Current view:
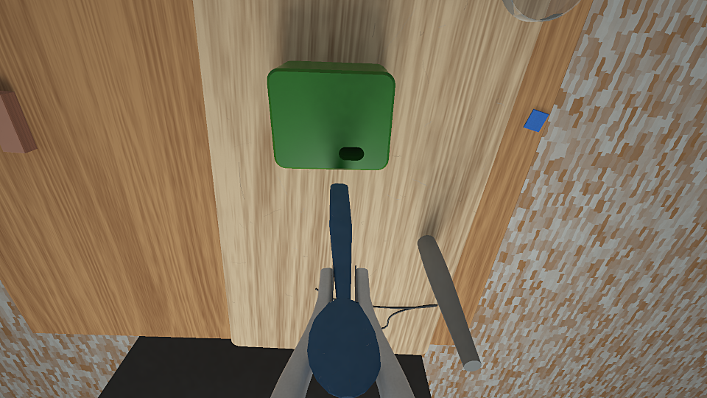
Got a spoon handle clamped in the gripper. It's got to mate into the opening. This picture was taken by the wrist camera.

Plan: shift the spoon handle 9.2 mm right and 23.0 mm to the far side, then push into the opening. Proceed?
Not yet. That move goes the wrong way. Tilt the spoon handle's rear end 2° left, pivoting on its leading end. Twist it 2° counterclockwise, as seen from its rear end. Shift the spoon handle 9.2 mm right and 23.0 mm to the near side. Then guide it straight in.
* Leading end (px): (339, 185)
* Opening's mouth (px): (351, 153)
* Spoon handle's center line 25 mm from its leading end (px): (339, 199)
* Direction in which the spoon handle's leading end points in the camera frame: [-0.07, -0.45, 0.89]
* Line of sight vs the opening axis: 20°
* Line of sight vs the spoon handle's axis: 24°
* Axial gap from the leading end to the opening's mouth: 7.0 mm
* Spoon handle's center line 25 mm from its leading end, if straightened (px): (338, 200)
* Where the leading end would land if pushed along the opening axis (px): (339, 181)
